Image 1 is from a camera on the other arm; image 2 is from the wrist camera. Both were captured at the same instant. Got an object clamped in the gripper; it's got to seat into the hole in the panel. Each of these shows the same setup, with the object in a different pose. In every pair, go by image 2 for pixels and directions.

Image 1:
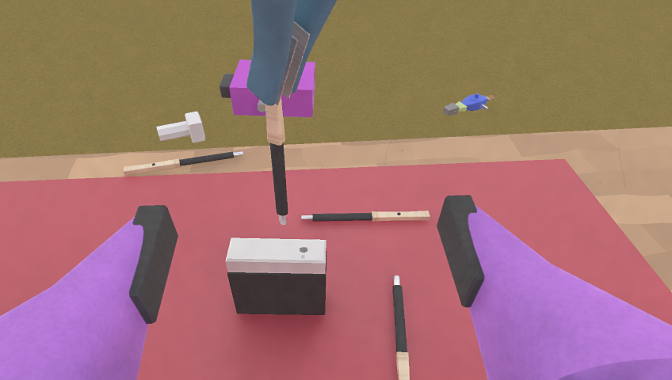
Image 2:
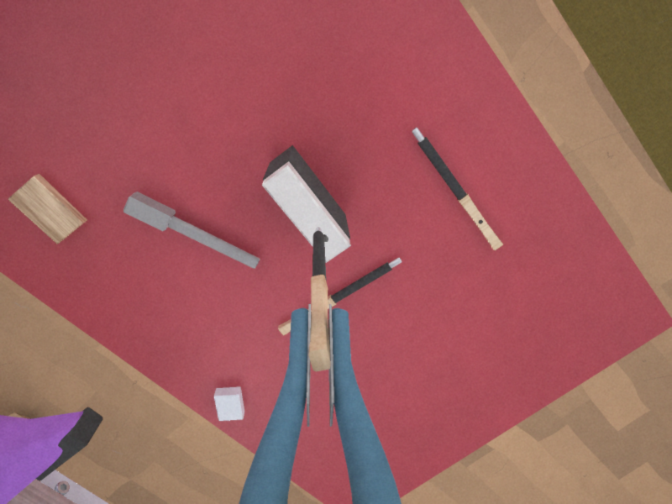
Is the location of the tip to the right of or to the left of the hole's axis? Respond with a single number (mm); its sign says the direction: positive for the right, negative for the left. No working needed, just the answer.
-3
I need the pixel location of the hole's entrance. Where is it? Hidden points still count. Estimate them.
(324, 238)
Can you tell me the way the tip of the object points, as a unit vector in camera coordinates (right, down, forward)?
[-0.04, -0.41, 0.91]
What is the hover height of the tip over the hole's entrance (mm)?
16

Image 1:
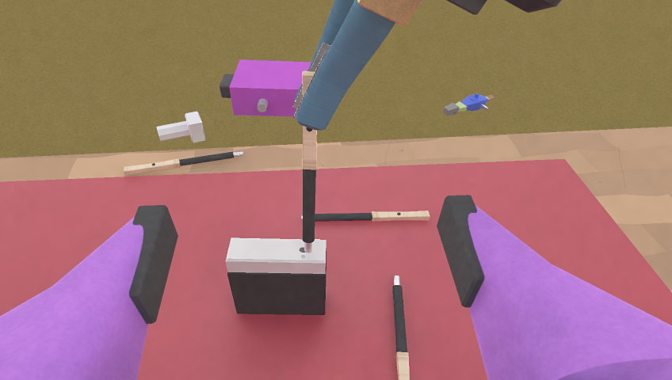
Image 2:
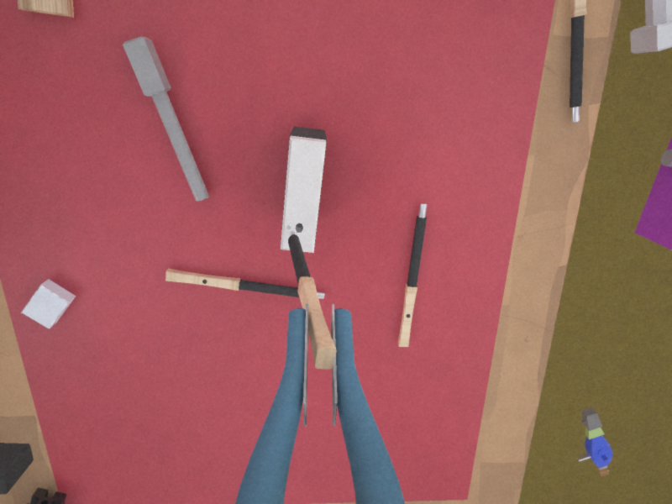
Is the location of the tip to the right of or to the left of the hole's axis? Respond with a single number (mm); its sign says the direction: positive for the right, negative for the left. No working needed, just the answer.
-3
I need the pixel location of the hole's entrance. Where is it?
(299, 228)
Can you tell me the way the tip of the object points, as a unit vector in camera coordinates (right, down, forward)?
[-0.18, -0.38, 0.91]
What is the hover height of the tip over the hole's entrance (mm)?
2

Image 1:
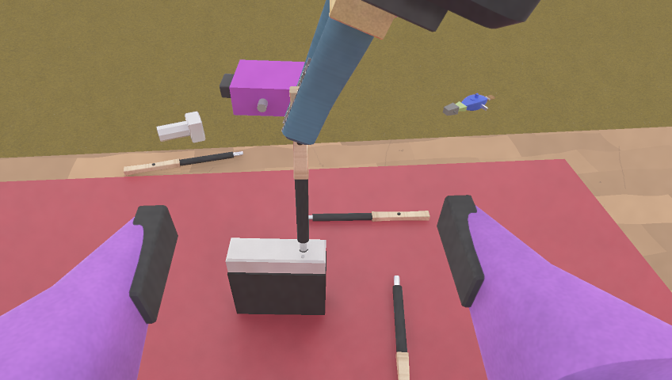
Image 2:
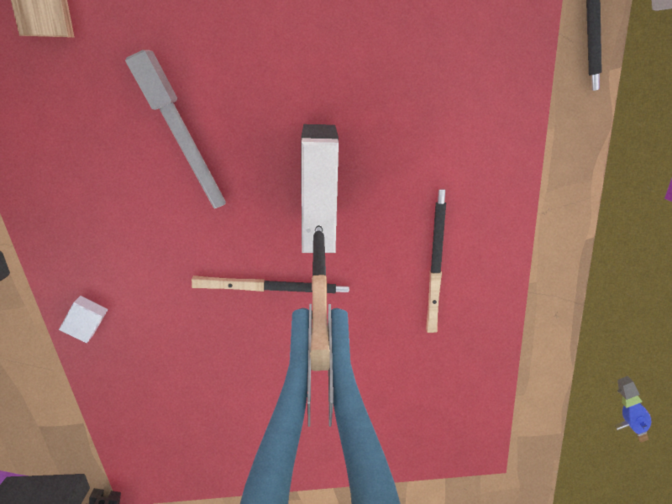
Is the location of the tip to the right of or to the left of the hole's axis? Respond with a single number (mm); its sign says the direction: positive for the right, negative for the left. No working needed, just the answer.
0
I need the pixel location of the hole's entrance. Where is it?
(318, 230)
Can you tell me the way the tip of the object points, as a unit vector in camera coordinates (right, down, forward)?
[-0.04, -0.41, 0.91]
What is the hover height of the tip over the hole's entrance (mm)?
0

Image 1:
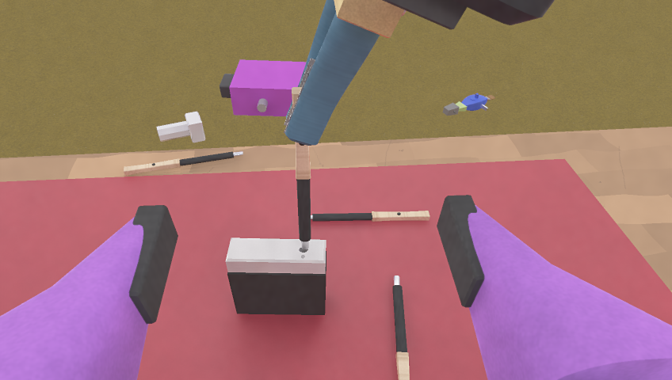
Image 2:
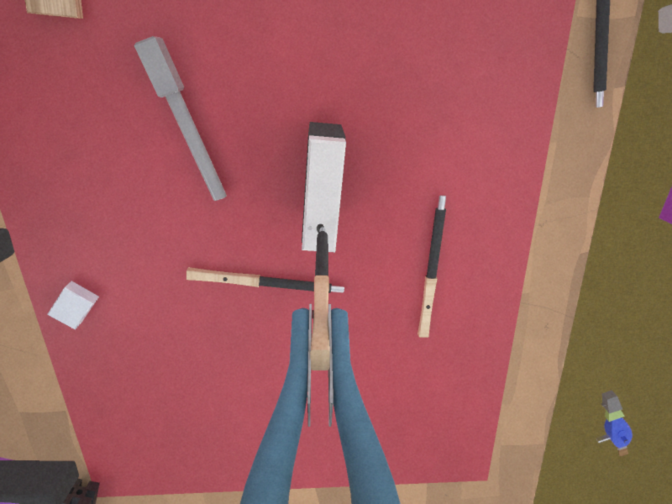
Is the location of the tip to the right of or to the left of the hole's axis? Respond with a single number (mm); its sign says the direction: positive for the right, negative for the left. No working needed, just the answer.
+1
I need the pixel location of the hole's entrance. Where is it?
(320, 228)
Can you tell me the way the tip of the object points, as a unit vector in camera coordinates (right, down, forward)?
[-0.02, -0.40, 0.91]
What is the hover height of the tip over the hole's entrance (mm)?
0

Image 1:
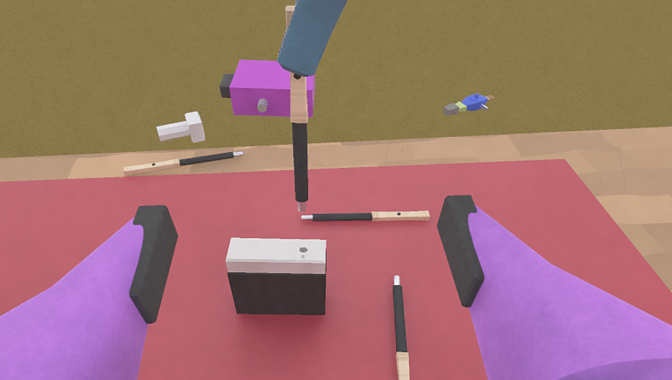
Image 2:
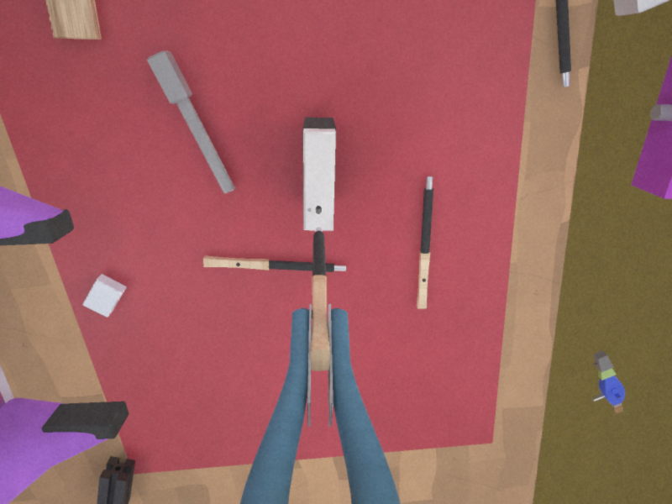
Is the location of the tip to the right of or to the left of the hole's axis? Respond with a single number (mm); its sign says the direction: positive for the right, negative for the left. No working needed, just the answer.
0
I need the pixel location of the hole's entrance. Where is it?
(318, 209)
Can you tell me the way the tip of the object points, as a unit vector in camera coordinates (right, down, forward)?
[-0.04, -0.41, 0.91]
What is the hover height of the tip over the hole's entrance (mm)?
29
